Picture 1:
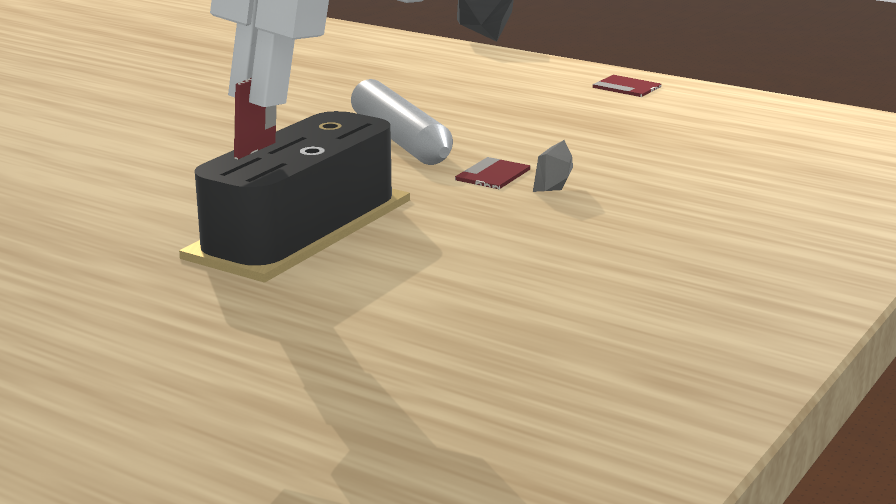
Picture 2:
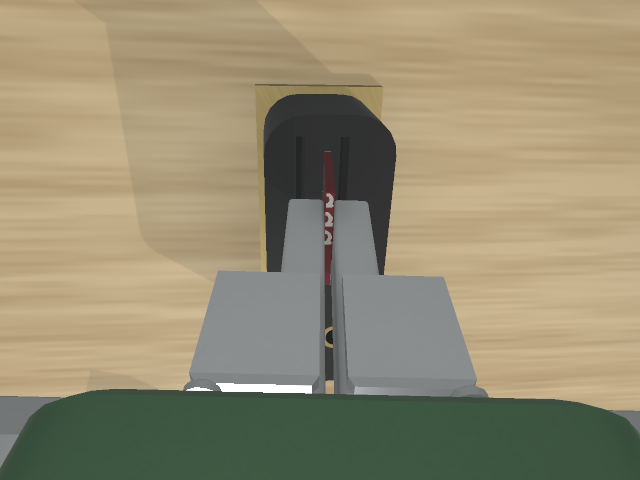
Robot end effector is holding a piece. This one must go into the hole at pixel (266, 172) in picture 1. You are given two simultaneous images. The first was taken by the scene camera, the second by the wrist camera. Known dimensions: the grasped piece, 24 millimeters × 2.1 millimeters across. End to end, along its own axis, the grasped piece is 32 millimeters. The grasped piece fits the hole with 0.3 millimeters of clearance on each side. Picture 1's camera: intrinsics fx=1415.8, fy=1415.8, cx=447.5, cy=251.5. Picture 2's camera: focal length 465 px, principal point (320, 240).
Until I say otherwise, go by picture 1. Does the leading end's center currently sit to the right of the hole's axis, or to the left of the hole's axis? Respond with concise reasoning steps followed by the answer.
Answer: Leading end at (254, 150), hole at (266, 172)
Gap along the axis ≈ 7.4 mm
Pushed straight in, it lands at (255, 167)
Its miss has a component of 10.5 px to the left
Scale that way ≈ 2.47 px/mm
Offset = 10.5 / 2.47 = 4.3 mm
Answer: Left
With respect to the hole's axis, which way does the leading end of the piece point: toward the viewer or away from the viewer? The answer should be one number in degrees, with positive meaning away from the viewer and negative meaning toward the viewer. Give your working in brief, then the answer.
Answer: Leading end at (254, 150)
20 mm back along its center line: (256, 104)
If it were straight, that would be at (252, 103)
The difference has a component of 1.0 px toward the viewer
At about 0.75 px/mm, that's 1.0 / 0.75 = 1.3 mm
Its back end leans asin(1.3 / 20) = 4° that way, so its leading end points away from the viewer
Answer: 4
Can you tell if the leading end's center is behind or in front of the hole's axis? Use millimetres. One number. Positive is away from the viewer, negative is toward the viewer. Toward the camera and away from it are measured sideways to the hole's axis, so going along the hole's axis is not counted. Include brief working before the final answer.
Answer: Picture 1: leading end at (254, 150), hole at (266, 172)
Picture 2: leading end at (326, 191), hole at (300, 176)
Let g be the gap along the axis, d the offset away from picture 1's camera, and s the offset to the right in picture 1
s ≈ -4.2 mm
In picture 1 it looks 9.0 mm out along the axis: 0.94 g + 0.34 d = 9.0
In picture 2 it looks 5.6 mm out along the axis: 0.34 g + 0.83 d + 0.45 s = 5.6
Solving: g = 7.4 mm, d = 6.0 mm
Answer: 6.0
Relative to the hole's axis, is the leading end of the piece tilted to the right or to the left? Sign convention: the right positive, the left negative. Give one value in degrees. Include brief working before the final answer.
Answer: Leading end at (254, 150)
20 mm back along its center line: (256, 104)
If it were straight, that would be at (252, 103)
The difference has a component of 4.0 px to the right
At about 2.51 px/mm, that's 4.0 / 2.51 = 1.6 mm
Its back end leans asin(1.6 / 20) = 5° that way, so its leading end points to the left
Answer: -5
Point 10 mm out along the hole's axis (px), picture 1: (265, 149)
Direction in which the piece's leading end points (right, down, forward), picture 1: [-0.09, 0.89, 0.45]
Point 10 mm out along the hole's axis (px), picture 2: (302, 188)
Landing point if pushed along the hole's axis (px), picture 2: (323, 182)
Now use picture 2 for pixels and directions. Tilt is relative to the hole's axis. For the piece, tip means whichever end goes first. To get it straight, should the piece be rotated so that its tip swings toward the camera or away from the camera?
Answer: Toward the camera
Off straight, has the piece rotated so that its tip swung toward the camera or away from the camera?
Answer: Away from the camera
